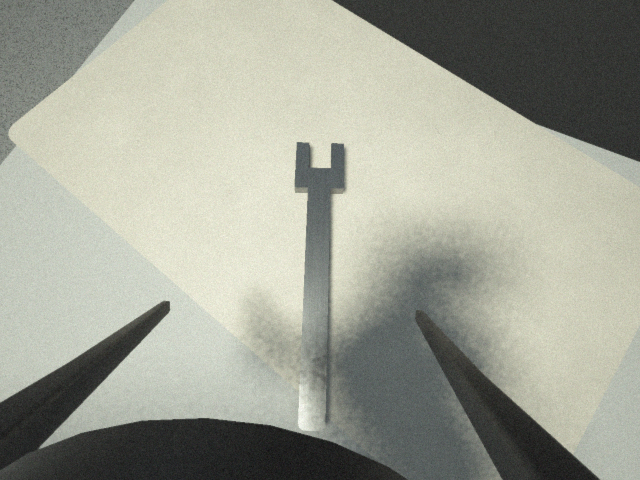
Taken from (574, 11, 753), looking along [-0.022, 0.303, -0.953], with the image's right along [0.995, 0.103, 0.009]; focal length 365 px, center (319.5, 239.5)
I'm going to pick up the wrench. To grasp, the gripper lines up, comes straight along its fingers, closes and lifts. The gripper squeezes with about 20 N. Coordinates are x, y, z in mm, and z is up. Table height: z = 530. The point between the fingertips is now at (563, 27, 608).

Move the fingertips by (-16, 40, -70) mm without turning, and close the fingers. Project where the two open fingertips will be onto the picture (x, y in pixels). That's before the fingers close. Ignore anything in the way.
(203, 253) and (361, 258)

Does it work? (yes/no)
yes
